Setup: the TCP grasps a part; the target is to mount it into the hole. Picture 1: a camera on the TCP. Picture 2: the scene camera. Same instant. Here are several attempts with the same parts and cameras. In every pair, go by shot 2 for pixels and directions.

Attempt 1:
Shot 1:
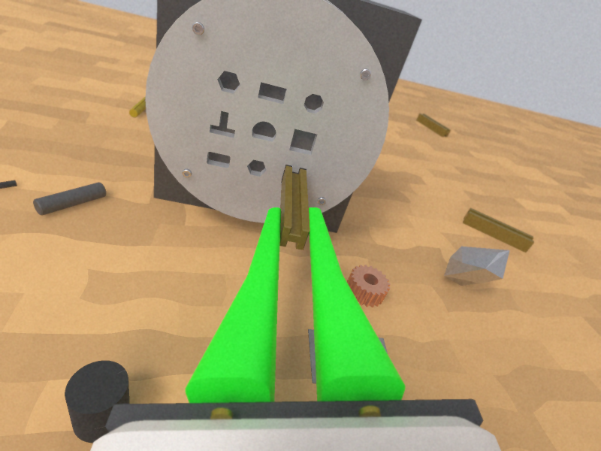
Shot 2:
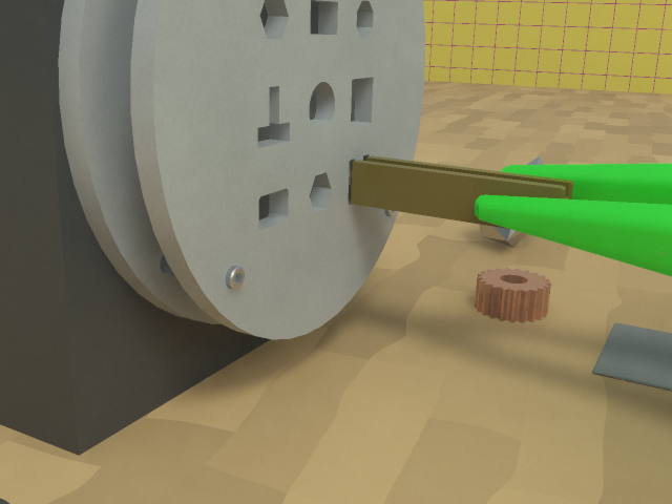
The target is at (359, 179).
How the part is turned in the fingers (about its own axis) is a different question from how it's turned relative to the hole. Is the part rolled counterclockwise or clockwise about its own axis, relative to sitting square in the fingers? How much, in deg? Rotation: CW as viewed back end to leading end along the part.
clockwise, 14 degrees
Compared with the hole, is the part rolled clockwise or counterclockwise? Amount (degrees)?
0 degrees
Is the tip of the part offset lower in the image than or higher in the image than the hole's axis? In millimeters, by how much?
0.0 mm
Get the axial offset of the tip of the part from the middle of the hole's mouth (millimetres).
0.2 mm

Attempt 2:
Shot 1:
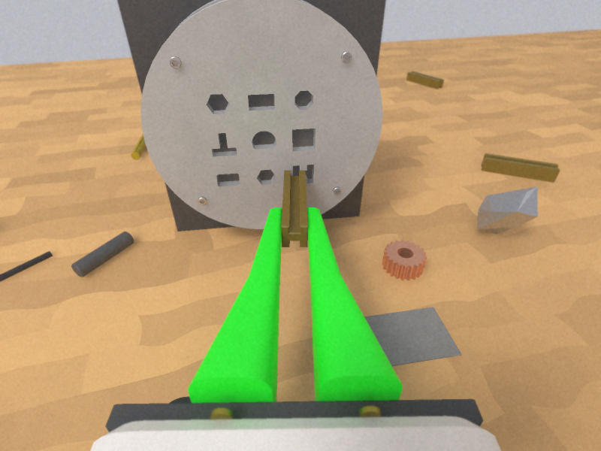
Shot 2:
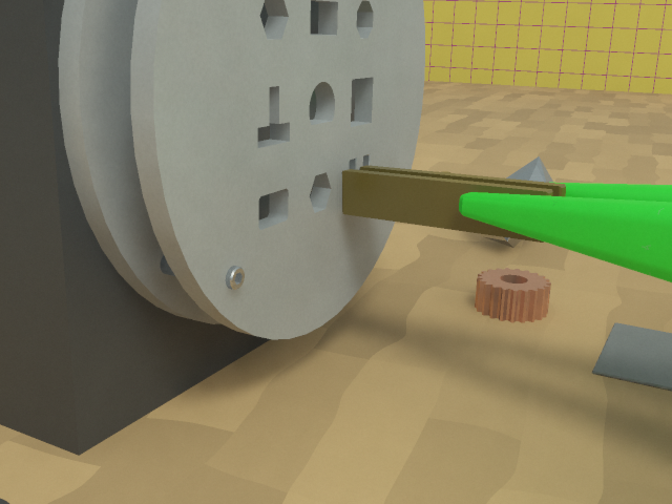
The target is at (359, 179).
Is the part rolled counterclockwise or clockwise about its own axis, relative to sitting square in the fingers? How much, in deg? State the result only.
0 degrees
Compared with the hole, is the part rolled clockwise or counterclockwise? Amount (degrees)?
0 degrees
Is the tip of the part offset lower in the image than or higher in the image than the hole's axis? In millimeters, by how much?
lower, 2.8 mm
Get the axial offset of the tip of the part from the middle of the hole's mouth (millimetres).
1.1 mm

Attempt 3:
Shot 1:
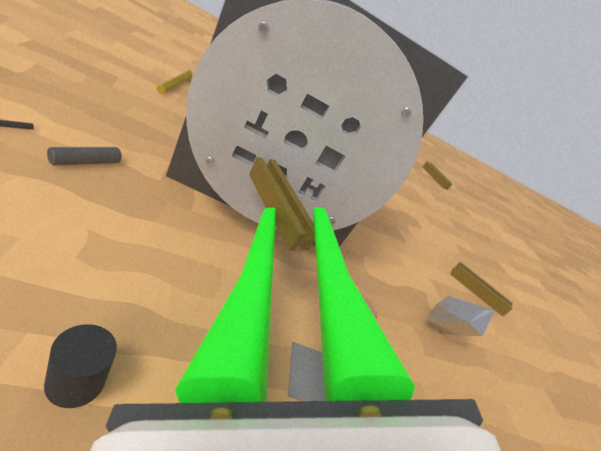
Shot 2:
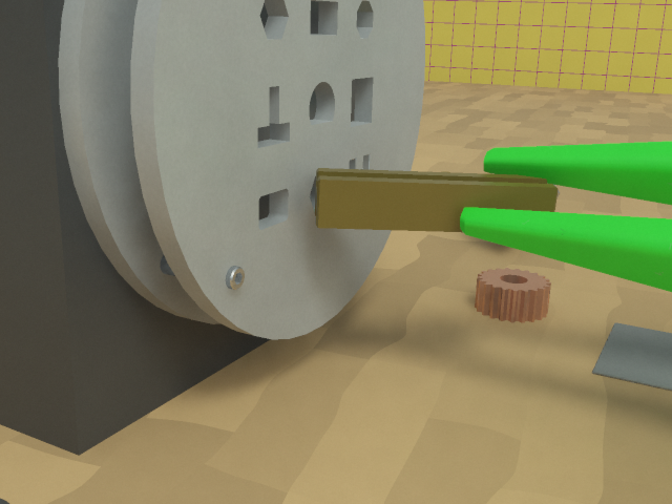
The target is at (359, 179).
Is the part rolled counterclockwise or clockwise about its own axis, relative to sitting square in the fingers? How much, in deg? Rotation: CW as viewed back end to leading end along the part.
clockwise, 28 degrees
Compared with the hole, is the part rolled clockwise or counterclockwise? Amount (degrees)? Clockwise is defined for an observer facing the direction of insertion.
counterclockwise, 2 degrees
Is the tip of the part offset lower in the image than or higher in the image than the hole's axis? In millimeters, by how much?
lower, 6.0 mm
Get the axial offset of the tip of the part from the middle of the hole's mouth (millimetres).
4.6 mm

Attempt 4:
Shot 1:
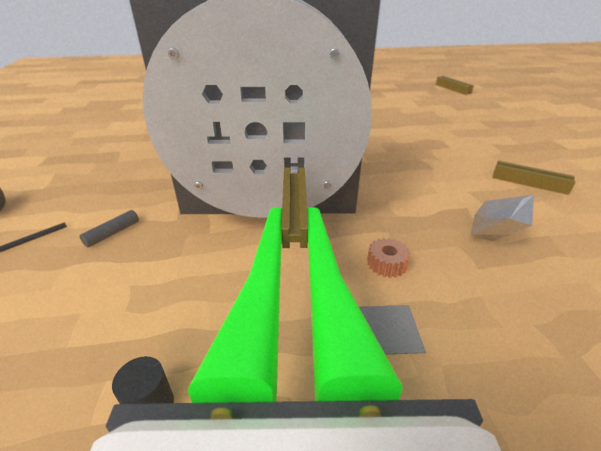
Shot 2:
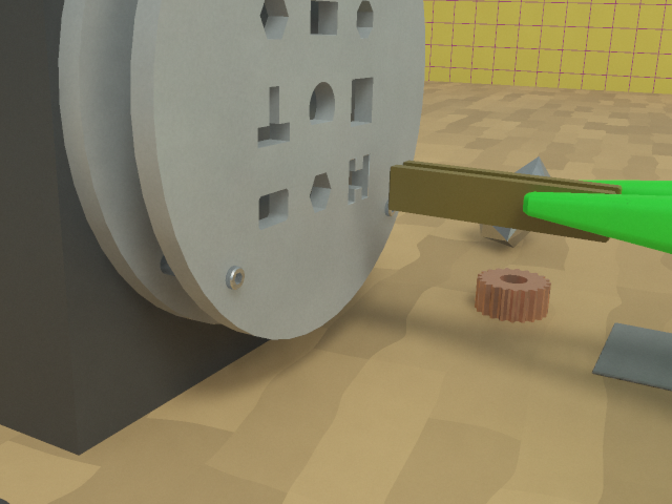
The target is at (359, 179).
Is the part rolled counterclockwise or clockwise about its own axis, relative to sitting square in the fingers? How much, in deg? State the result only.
0 degrees
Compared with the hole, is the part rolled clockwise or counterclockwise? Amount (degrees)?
0 degrees
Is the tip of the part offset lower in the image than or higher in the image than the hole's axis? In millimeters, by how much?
0.0 mm
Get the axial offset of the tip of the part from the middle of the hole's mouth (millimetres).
11.3 mm
